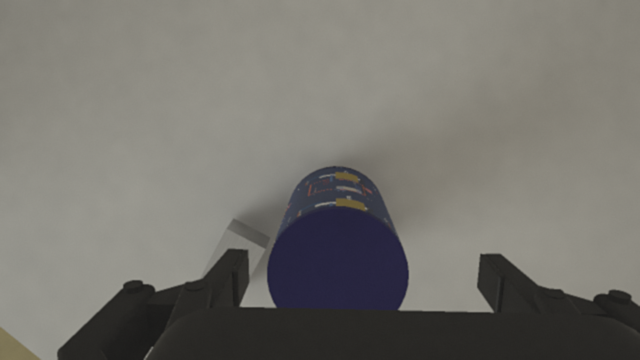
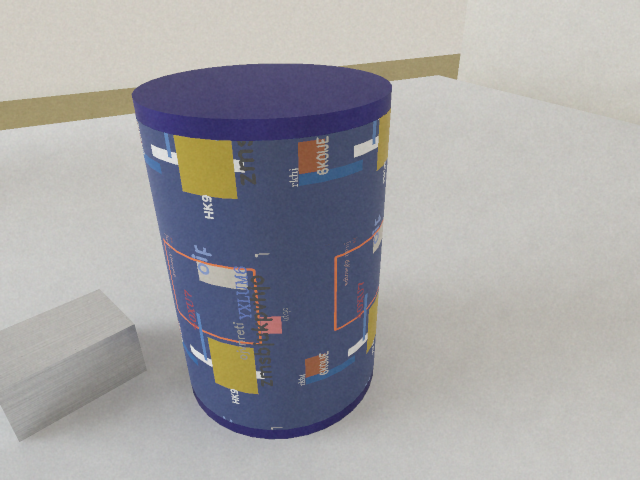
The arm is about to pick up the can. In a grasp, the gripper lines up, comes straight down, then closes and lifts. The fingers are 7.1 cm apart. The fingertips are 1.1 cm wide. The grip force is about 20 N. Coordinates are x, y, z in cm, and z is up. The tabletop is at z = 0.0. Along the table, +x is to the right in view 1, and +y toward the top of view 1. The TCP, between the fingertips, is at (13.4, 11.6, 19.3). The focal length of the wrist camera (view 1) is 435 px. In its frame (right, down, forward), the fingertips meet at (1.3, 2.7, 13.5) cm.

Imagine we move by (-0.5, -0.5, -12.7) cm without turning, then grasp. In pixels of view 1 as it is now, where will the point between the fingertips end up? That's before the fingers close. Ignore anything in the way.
(340, 185)

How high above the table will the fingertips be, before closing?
6.6 cm

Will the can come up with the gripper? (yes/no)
no

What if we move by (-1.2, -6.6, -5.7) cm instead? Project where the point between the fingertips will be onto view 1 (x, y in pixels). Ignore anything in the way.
(327, 346)

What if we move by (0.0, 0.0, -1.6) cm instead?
(359, 248)

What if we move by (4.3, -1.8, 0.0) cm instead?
(496, 323)

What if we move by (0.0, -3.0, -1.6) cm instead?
(358, 325)

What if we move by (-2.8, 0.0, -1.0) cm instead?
(277, 255)

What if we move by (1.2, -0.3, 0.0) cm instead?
(401, 278)

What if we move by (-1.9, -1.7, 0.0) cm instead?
(303, 317)
